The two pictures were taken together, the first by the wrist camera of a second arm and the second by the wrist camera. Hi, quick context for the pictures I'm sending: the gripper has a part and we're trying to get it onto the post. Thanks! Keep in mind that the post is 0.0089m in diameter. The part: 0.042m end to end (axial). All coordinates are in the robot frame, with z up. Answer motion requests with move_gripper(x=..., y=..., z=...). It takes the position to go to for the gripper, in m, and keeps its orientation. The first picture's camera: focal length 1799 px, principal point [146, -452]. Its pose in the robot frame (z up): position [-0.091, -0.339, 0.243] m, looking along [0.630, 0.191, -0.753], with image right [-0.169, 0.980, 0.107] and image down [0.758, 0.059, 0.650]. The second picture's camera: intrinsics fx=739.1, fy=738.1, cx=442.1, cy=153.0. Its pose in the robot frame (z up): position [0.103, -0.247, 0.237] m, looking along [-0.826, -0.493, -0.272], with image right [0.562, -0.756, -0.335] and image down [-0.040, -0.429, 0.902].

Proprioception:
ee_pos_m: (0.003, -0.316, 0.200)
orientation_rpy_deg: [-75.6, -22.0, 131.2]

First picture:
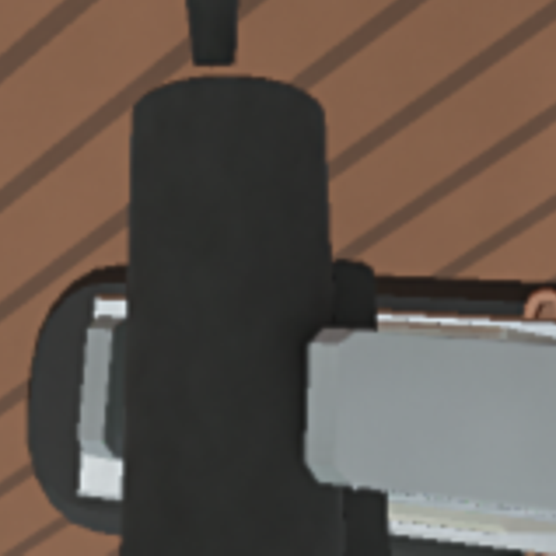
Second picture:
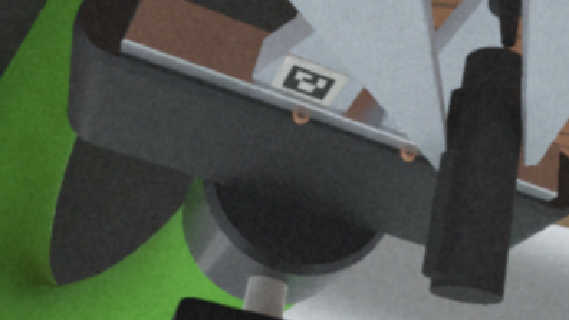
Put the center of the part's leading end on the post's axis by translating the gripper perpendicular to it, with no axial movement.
move_gripper(x=0.005, y=-0.316, z=0.199)
